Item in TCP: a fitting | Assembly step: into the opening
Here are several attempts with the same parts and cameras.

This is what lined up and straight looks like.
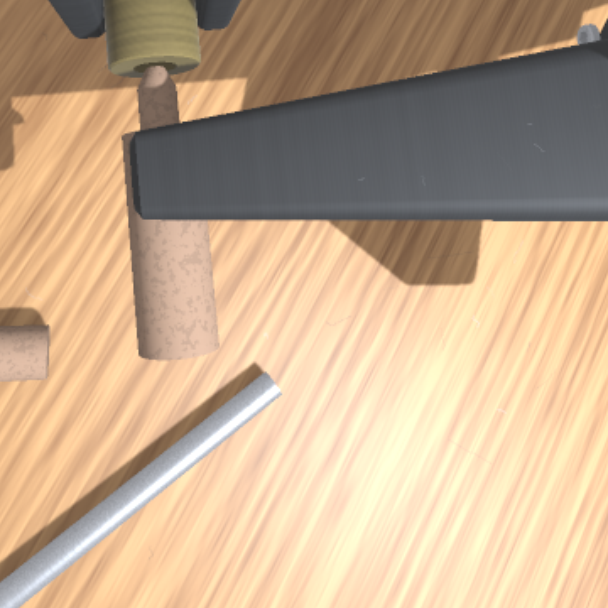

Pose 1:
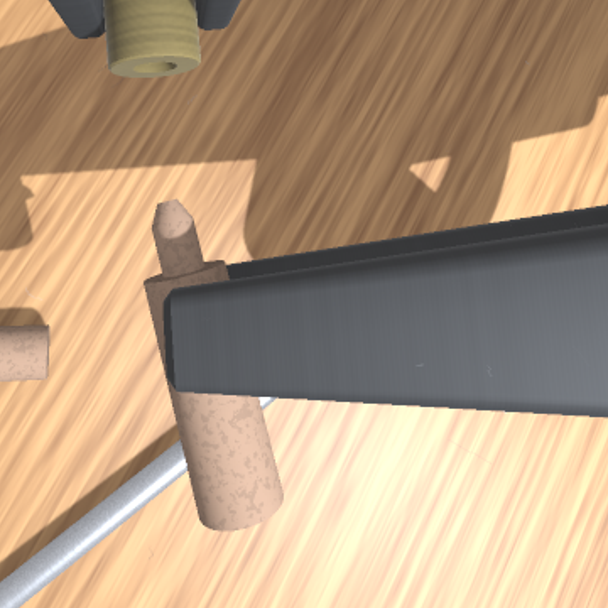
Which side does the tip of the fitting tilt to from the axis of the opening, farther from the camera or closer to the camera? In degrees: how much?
Closer, 1 deg
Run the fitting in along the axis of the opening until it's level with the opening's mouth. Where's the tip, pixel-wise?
(155,60)

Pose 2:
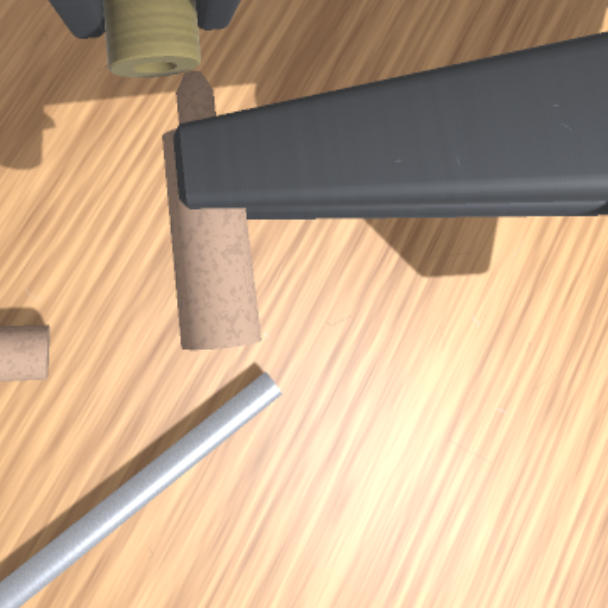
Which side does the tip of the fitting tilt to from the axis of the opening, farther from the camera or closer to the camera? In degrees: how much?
Farther, 7 deg
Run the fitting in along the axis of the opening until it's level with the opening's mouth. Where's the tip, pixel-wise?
(192,72)

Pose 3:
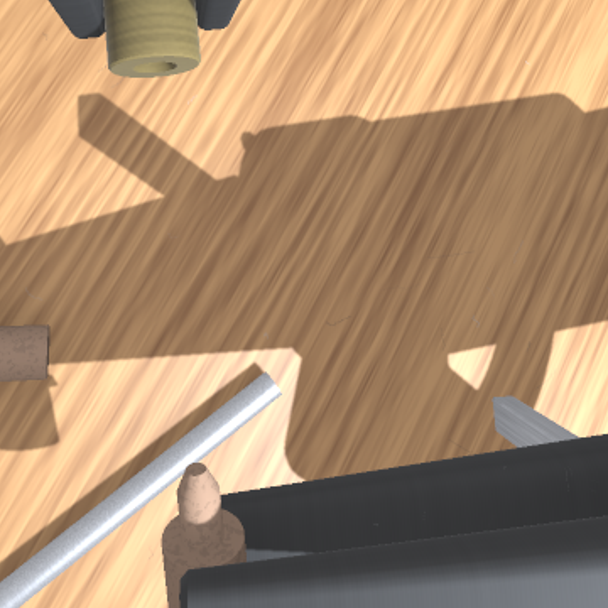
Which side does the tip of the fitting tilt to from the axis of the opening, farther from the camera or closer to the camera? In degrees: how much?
Closer, 12 deg
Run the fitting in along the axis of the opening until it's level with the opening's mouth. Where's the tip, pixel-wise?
(161,65)

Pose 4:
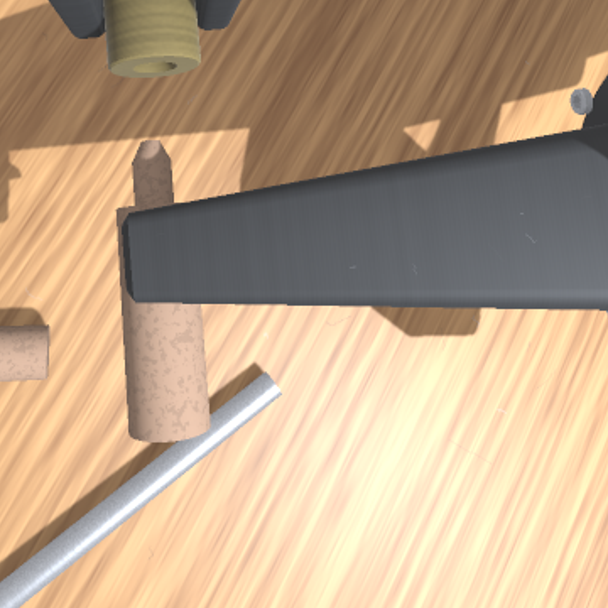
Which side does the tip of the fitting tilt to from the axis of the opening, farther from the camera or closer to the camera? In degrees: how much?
Farther, 3 deg
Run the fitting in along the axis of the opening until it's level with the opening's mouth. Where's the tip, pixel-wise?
(144,72)

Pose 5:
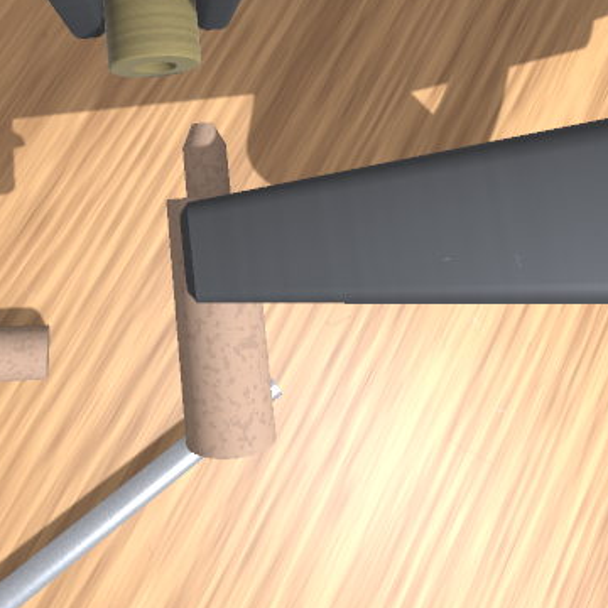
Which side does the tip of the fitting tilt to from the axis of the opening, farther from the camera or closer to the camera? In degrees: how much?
0 deg
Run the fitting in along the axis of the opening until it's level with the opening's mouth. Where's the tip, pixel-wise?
(195,51)

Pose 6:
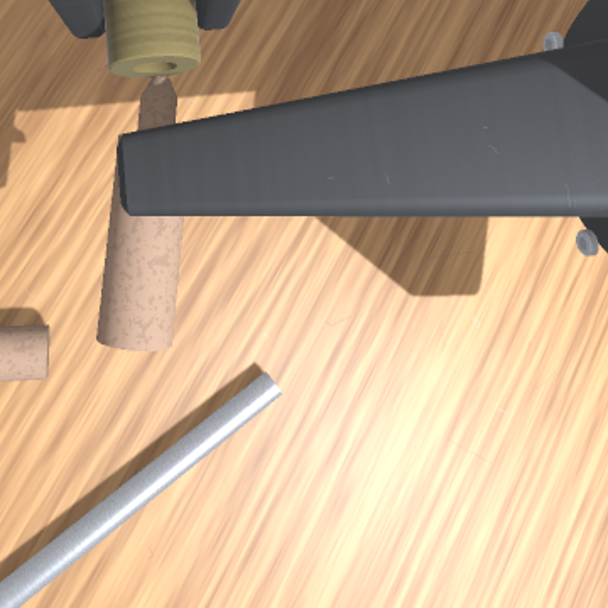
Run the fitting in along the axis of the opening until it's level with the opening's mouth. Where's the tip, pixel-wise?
(161,76)

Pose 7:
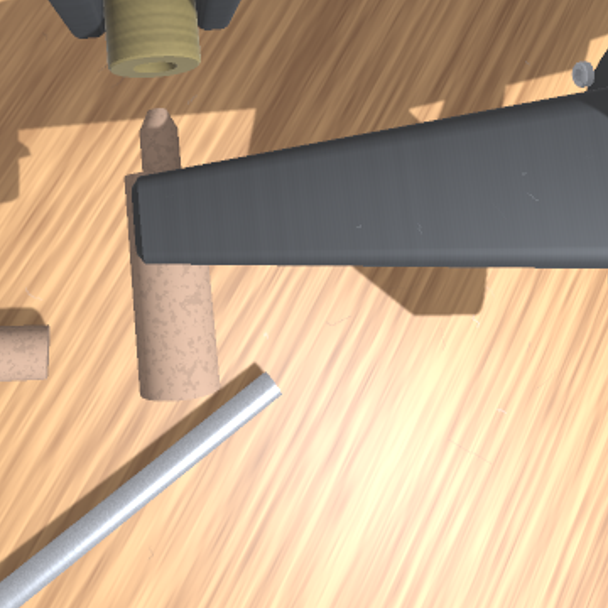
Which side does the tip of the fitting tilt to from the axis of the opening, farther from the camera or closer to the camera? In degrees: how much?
Farther, 2 deg
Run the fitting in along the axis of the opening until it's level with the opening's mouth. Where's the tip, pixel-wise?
(153,72)
